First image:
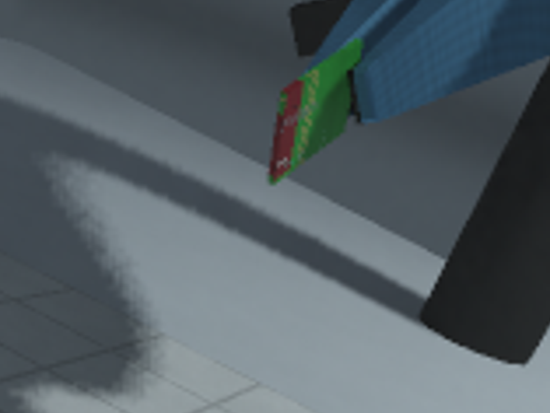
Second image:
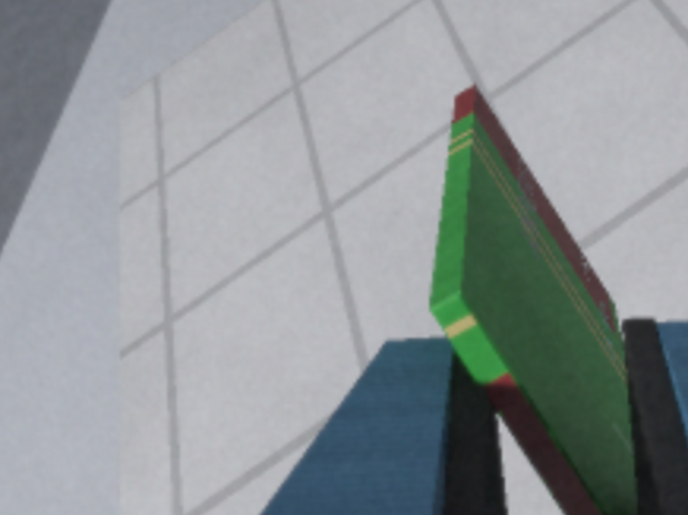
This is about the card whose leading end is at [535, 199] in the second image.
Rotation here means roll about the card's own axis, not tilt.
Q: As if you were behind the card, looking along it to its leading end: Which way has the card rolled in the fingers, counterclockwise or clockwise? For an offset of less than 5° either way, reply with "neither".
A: Counterclockwise

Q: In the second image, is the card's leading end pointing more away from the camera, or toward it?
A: Away

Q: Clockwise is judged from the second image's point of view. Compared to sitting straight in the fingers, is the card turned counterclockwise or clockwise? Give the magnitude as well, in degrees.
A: Counterclockwise, 26°
